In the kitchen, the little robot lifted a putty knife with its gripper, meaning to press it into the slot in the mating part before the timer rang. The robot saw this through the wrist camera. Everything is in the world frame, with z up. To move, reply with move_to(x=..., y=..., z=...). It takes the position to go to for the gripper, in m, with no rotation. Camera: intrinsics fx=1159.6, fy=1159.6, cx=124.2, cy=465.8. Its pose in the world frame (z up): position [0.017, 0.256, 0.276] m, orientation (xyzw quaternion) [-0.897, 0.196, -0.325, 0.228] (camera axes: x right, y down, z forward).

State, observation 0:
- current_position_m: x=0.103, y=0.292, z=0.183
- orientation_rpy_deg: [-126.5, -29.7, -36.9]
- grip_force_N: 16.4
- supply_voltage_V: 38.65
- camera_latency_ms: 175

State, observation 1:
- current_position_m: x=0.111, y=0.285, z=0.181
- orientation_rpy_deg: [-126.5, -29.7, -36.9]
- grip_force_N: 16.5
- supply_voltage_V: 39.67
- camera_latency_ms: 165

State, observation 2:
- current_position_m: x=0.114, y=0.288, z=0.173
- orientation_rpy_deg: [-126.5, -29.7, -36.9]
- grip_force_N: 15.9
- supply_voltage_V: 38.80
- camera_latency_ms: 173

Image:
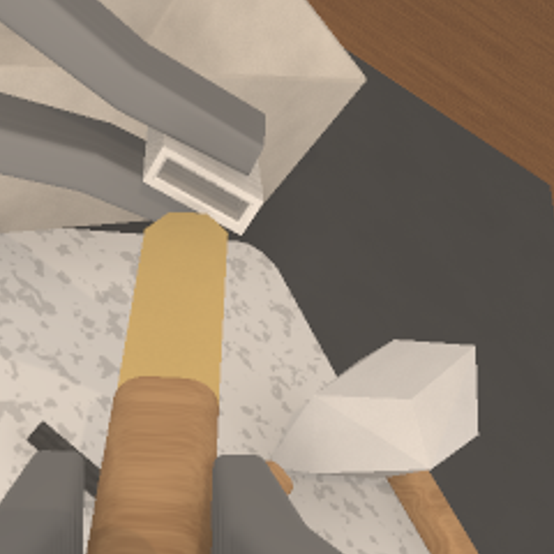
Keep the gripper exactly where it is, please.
move_to(x=0.114, y=0.288, z=0.173)
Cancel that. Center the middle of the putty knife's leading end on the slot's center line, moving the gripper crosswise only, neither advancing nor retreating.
move_to(x=0.115, y=0.289, z=0.178)
